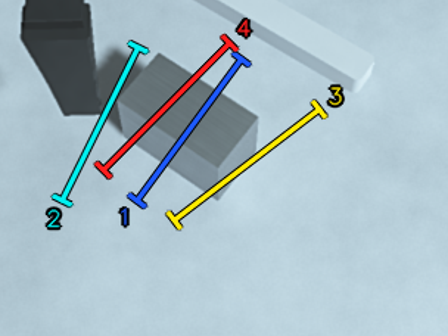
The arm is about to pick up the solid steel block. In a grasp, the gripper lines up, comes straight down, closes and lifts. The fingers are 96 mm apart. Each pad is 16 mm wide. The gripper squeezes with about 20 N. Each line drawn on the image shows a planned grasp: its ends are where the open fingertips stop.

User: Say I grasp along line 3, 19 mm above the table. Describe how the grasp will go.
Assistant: It slips out as the fingers close.
